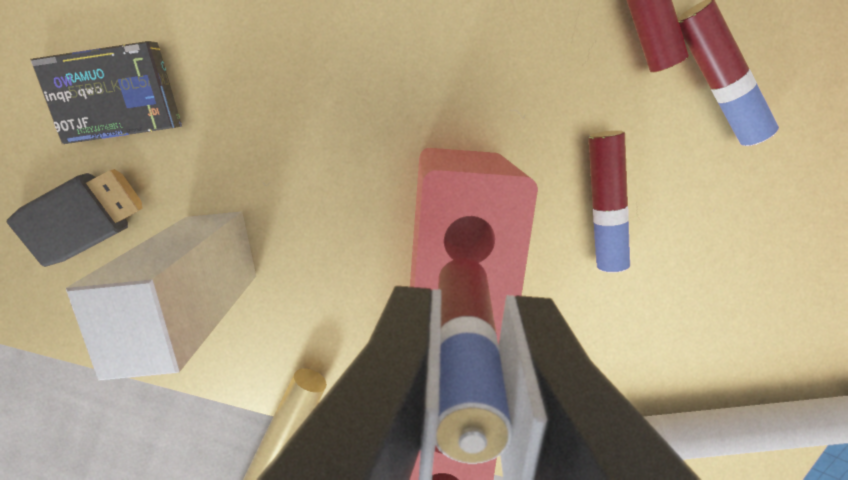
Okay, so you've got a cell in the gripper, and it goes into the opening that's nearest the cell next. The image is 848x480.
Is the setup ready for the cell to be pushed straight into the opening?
No. Tilt the cell's rear end 6° right and 4° closer to the camera, pivoting on its leading end. Move the cell 0.41 cm right and 0.26 cm closer to the camera. Then guide it straight in.
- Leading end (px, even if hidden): (462, 279)
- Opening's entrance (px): (469, 240)
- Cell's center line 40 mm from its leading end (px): (471, 414)
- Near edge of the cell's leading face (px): (455, 259)
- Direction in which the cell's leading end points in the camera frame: [0.04, -0.40, 0.92]
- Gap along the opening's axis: 1.52 cm
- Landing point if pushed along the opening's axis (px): (456, 255)
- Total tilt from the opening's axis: 7°
